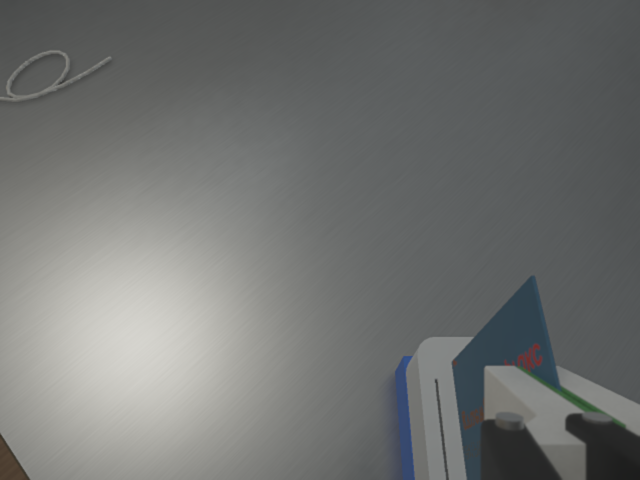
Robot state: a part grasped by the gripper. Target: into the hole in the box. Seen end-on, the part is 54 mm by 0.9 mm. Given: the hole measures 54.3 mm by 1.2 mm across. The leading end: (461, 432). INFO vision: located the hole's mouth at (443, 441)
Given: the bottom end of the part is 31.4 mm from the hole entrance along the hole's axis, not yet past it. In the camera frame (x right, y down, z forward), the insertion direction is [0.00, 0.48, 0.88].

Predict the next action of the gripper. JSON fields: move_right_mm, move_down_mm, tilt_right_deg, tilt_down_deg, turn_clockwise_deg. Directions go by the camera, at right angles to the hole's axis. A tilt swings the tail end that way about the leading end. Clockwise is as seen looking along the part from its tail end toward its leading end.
{"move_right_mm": 0.0, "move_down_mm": 0.0, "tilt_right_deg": 0, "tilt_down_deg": 0, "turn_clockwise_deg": 0}

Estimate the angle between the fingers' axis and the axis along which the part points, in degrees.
29

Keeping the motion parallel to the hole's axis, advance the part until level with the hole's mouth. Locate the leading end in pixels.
(443, 441)

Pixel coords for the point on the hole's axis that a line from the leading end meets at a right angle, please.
(461, 432)
